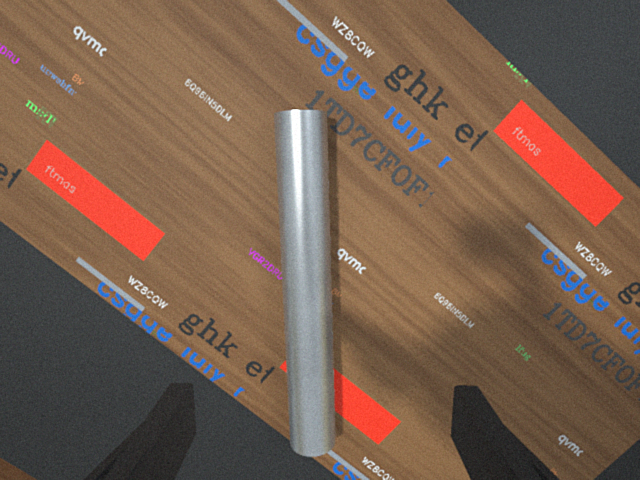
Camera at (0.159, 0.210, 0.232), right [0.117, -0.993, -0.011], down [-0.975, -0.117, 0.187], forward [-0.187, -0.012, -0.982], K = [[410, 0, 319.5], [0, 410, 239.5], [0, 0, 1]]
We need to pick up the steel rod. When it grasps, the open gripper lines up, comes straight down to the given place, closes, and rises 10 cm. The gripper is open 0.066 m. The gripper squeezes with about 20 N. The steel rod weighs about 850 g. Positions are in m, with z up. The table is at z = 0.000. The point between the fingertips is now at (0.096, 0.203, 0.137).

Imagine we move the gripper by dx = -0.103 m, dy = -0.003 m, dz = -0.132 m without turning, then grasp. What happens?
It swings in the fingers, since they grip too far from its center of mass.

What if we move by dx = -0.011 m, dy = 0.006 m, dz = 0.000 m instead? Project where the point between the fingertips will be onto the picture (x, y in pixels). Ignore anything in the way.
(297, 447)

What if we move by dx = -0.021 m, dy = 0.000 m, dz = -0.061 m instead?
(317, 369)
